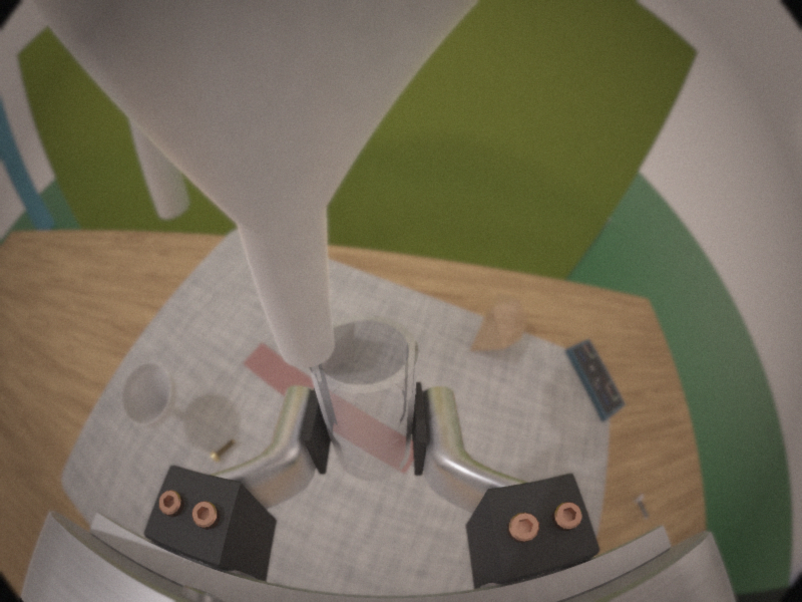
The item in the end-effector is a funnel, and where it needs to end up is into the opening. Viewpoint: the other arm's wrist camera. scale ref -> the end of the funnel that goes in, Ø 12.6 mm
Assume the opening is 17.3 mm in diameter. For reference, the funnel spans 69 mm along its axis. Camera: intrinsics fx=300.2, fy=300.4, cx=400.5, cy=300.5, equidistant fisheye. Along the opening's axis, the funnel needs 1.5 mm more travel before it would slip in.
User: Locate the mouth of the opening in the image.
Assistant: (362, 349)
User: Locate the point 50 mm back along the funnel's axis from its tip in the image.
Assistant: (269, 30)
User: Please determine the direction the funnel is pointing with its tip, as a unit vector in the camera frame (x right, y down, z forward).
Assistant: [-0.03, 0.80, 0.59]
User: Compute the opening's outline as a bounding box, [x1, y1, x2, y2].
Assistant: [316, 320, 408, 384]
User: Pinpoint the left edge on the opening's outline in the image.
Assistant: (316, 356)
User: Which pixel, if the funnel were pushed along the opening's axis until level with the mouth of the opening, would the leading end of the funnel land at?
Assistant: (308, 352)
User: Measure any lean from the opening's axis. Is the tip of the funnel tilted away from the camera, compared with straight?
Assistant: Yes
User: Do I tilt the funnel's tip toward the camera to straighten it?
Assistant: Yes.
